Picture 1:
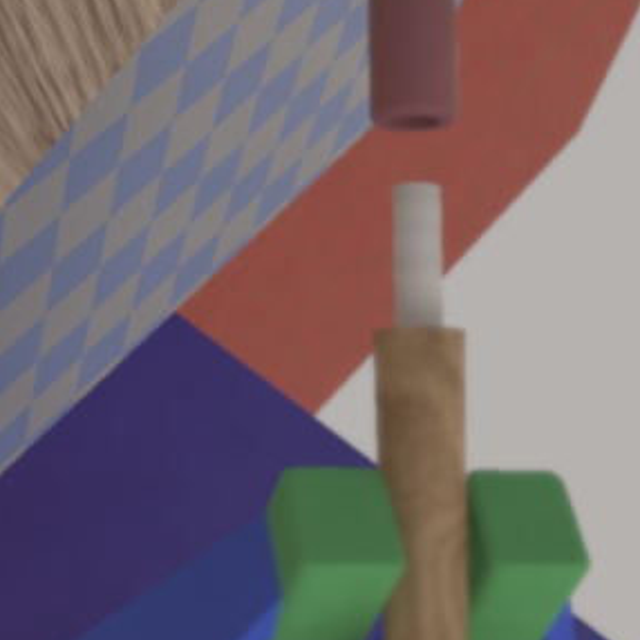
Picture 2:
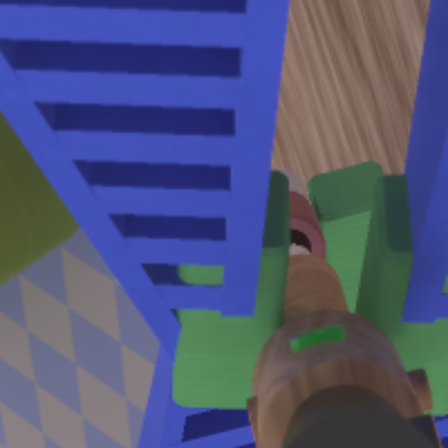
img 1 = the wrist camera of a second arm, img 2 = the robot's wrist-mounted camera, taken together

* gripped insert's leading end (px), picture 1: (416,187)
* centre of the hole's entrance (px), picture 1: (414,122)
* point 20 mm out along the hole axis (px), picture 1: (419,368)
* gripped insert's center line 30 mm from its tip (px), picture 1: (423,570)
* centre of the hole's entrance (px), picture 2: (290,250)
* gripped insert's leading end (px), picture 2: (293,263)
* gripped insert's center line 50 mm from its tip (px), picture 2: (339,425)
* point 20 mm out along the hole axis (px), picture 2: (303,299)
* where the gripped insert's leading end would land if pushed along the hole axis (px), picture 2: (290,251)
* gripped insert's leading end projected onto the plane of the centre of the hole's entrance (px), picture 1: (414,122)
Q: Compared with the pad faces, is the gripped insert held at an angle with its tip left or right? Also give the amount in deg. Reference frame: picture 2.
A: 0 degrees
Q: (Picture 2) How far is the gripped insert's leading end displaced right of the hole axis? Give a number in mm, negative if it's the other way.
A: 0
